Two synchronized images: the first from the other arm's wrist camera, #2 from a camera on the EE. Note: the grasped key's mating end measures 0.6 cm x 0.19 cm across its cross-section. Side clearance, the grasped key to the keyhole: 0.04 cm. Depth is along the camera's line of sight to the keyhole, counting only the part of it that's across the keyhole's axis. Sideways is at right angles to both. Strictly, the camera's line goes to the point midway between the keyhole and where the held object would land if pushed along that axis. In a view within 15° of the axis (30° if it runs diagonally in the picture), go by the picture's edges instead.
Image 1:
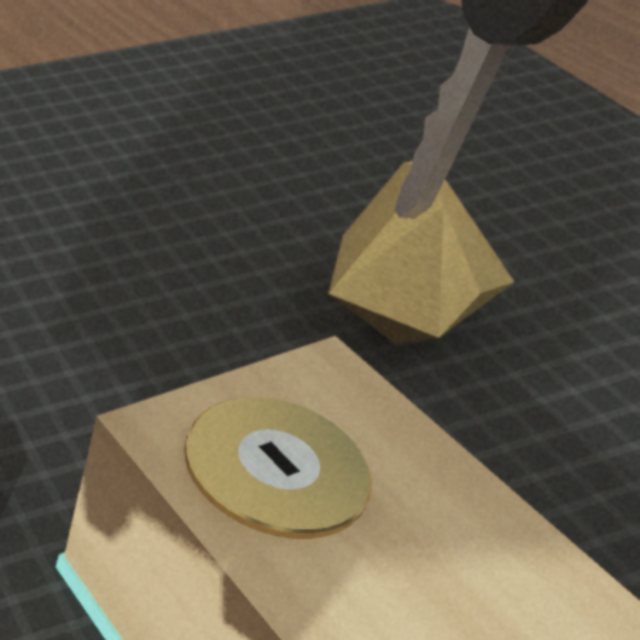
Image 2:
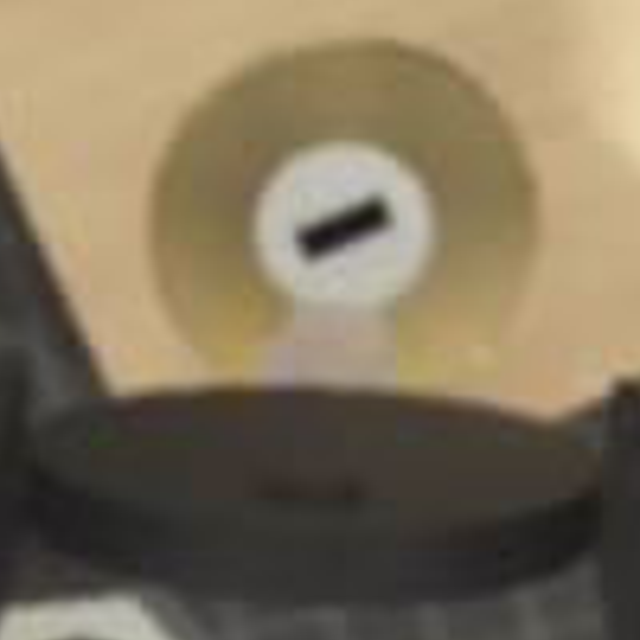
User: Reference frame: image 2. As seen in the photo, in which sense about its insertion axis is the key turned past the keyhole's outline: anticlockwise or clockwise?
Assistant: clockwise
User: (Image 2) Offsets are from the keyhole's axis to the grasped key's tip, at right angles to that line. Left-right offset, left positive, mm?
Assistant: 0.9 mm
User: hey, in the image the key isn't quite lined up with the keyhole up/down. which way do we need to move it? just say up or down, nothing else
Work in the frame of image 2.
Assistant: down
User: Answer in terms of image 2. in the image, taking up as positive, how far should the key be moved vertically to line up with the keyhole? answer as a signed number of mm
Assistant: -2.6 mm
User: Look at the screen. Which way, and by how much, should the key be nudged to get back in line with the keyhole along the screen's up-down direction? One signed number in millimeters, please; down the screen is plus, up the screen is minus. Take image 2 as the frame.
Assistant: +2.6 mm
